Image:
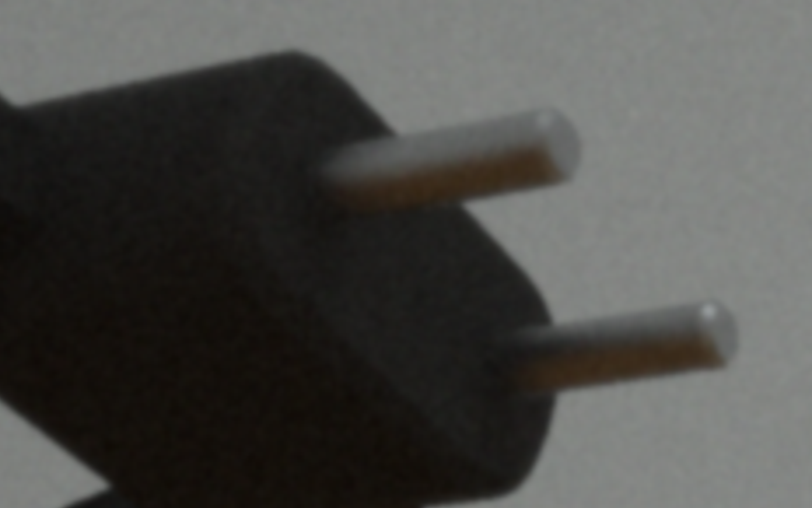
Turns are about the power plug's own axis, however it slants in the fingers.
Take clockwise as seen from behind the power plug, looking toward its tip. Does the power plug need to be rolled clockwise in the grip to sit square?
Yes
